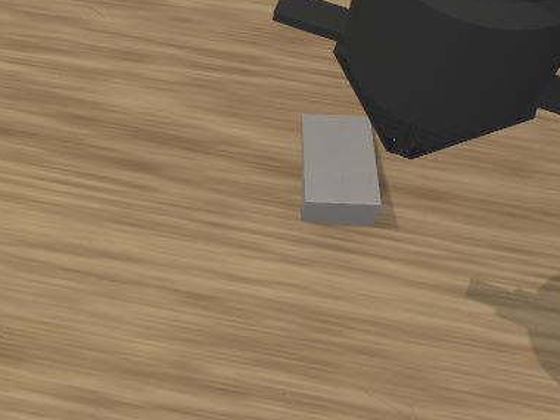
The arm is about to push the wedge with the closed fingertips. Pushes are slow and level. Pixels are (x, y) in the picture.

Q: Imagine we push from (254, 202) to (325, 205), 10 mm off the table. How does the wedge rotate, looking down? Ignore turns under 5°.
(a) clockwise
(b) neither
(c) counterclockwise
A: c
